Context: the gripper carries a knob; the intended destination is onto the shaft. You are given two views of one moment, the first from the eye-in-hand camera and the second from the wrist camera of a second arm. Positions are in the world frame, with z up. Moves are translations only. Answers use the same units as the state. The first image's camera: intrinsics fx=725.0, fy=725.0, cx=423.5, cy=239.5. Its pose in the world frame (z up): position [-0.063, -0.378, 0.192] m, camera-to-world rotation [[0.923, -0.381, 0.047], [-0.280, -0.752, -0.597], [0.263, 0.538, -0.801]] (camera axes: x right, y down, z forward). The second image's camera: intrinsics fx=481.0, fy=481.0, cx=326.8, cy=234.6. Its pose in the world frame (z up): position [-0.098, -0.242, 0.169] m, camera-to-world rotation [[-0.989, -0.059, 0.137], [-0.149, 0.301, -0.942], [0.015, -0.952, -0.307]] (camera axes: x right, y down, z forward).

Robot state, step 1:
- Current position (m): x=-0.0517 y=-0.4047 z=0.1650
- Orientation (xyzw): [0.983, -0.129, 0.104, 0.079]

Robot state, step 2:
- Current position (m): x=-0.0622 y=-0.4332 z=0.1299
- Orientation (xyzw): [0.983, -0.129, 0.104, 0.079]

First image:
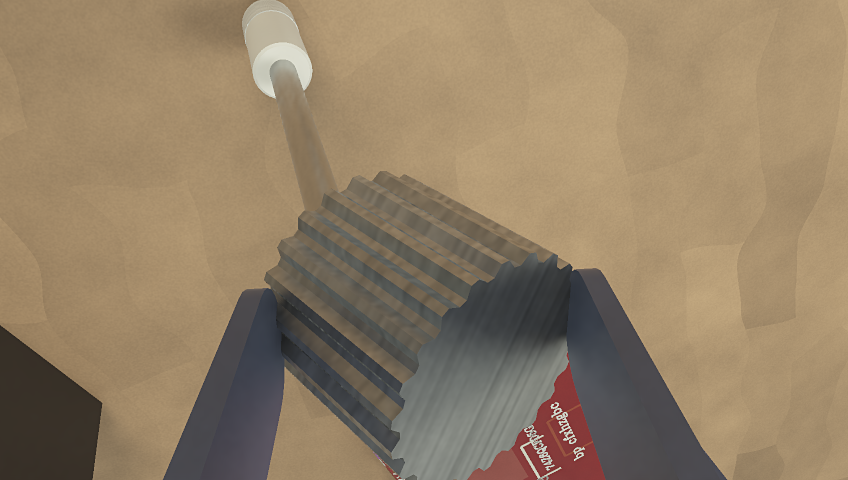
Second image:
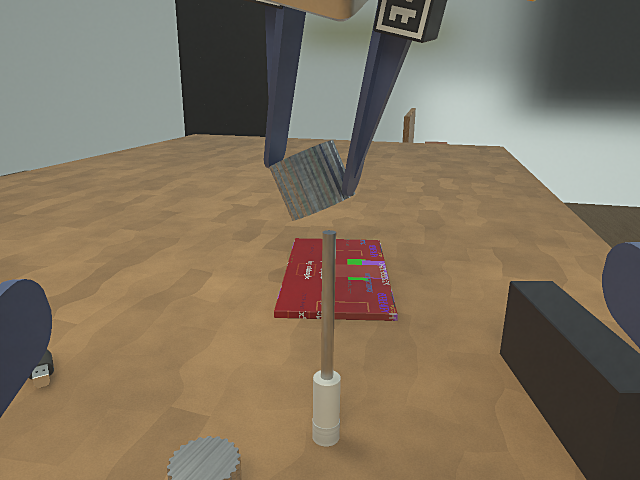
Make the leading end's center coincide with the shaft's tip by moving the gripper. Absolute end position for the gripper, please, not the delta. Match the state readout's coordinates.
x=-0.0643 y=-0.4363 z=0.1181

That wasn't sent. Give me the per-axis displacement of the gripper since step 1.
x=-0.0105 y=-0.0285 z=-0.0351
